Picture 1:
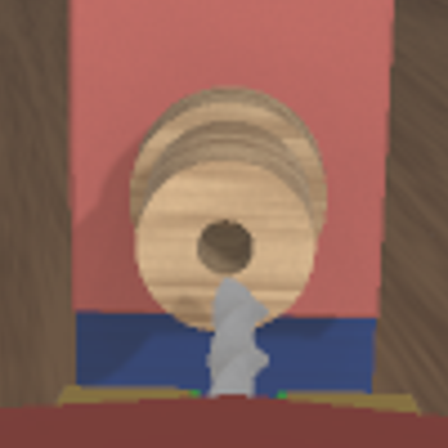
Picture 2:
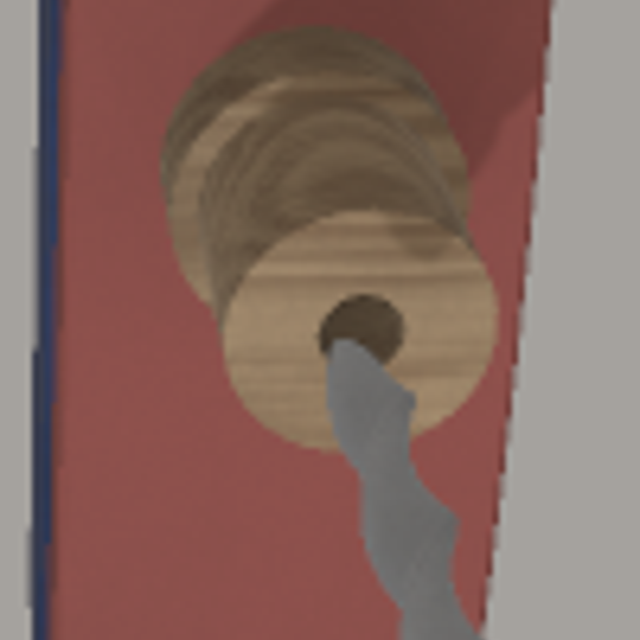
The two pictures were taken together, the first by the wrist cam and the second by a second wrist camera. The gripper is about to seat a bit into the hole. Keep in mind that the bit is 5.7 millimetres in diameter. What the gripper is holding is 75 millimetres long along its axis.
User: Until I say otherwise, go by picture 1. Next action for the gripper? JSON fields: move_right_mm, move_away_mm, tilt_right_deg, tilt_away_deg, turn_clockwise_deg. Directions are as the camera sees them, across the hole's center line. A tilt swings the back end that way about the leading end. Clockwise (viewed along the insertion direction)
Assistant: {"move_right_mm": -1.8, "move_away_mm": -2.6, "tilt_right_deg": 0, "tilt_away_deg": 0, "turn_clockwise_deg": 0}
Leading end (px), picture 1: (240, 299)
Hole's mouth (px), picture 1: (225, 248)
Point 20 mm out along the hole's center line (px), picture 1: (222, 306)
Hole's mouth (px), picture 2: (361, 334)
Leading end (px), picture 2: (360, 369)
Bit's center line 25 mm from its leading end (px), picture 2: (429, 586)
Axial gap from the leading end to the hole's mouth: 9.5 mm
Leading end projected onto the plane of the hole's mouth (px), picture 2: (339, 301)
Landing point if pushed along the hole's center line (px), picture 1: (241, 272)
